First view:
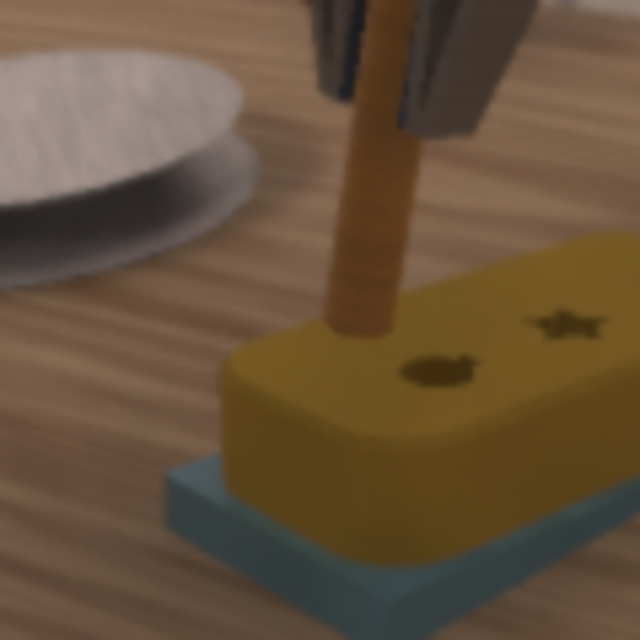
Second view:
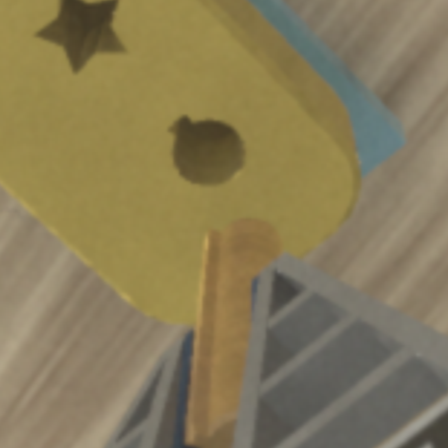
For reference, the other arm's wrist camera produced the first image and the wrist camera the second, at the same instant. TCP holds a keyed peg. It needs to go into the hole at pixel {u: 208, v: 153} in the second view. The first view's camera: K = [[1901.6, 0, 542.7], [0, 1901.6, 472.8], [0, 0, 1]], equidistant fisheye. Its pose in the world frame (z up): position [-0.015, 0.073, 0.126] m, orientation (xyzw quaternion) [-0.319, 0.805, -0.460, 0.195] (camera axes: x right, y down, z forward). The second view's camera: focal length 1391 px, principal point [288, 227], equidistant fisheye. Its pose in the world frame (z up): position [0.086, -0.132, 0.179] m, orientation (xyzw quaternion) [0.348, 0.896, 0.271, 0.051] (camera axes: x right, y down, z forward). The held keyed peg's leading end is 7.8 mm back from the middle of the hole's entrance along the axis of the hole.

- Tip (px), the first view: [357, 327]
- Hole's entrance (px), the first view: [437, 371]
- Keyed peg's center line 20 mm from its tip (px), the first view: [382, 164]
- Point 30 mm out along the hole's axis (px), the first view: [443, 133]
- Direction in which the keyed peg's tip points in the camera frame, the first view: [-0.18, 0.89, 0.41]
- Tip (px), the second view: [249, 247]
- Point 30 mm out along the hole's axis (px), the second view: [205, 266]
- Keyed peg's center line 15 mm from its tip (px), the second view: [248, 293]
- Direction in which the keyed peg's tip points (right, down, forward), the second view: [-0.02, -0.34, 0.94]
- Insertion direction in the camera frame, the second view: [-0.04, -0.46, 0.89]
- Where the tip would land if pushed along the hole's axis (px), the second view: [248, 219]
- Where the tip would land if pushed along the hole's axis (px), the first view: [356, 388]
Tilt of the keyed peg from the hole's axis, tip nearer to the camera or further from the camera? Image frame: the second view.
Further
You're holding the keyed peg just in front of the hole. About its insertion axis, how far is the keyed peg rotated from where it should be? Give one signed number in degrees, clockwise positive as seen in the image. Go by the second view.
-30°
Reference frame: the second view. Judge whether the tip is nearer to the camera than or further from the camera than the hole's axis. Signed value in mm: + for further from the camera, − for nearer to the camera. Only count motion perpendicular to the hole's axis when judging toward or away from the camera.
+9.7
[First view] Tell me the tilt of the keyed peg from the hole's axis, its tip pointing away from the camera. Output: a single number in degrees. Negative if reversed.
-1
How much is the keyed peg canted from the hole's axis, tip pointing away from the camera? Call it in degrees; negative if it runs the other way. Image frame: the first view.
-1
